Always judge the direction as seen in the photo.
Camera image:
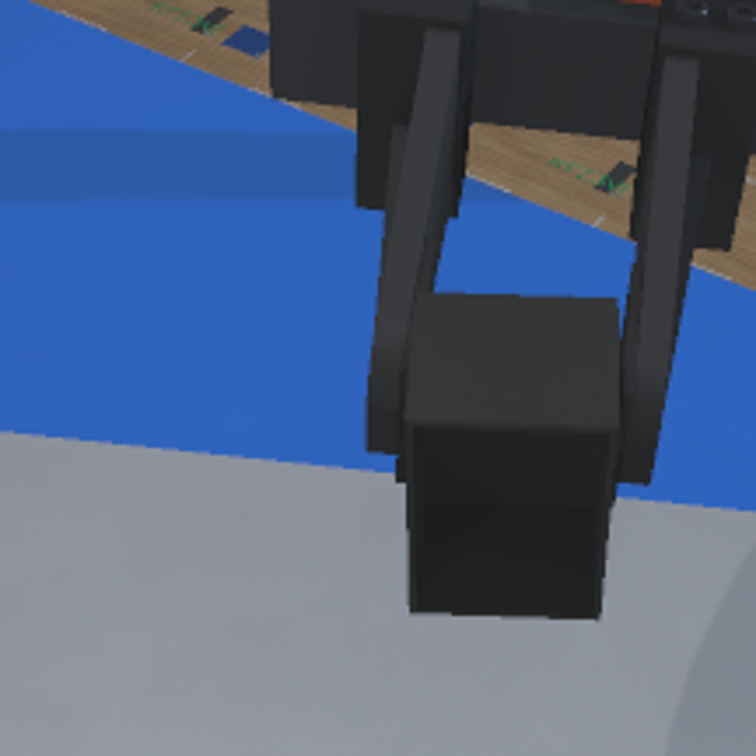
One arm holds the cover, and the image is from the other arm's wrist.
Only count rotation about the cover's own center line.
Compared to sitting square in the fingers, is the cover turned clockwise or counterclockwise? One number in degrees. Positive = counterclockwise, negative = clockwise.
+3
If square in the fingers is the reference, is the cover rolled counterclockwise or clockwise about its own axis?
counterclockwise
